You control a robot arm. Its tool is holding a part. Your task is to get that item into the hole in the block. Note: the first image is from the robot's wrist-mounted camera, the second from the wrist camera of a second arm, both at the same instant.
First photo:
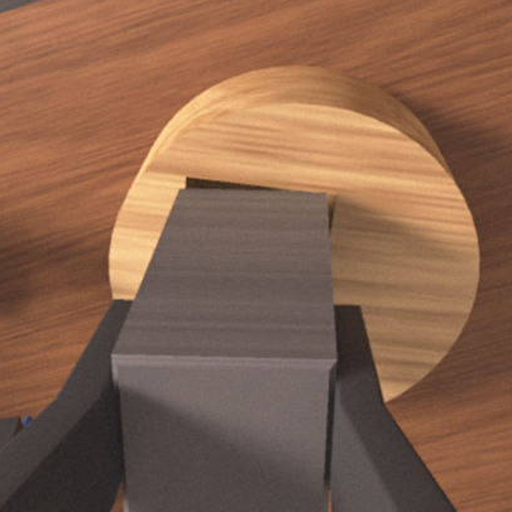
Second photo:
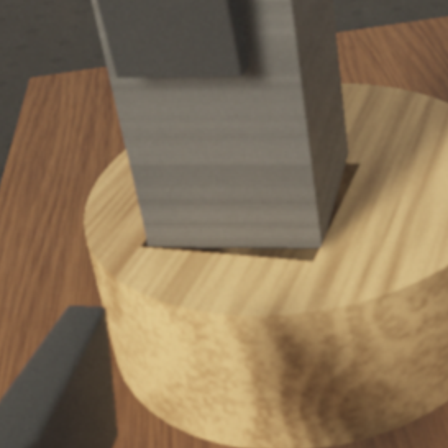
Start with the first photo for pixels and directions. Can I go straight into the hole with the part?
Not yet. Twist the part 6.4 degrees clockwise, as seen from its back end. Then guide it straight in.
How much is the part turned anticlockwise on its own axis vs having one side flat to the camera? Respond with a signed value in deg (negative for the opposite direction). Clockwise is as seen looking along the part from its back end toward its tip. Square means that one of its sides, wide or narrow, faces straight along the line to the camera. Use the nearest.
6.9
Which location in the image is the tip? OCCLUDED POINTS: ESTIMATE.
[253, 252]
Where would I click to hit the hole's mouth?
[253, 251]
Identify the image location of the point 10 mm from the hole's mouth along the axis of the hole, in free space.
[250, 273]
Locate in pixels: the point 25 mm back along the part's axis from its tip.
[244, 310]
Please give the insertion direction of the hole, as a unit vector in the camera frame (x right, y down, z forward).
[-0.02, -0.35, 0.94]
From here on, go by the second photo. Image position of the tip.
[256, 200]
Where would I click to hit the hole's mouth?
[256, 202]
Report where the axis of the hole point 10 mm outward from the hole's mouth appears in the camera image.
[251, 163]
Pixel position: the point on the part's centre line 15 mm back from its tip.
[246, 141]
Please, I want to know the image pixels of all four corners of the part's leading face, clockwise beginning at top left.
[203, 160], [343, 160], [317, 248], [156, 247]
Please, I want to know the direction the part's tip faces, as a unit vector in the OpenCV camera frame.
[0.06, 0.89, 0.45]
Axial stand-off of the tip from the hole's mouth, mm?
0 mm
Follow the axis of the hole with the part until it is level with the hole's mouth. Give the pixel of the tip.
[256, 202]
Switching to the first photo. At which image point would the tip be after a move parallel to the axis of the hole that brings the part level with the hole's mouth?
[253, 251]
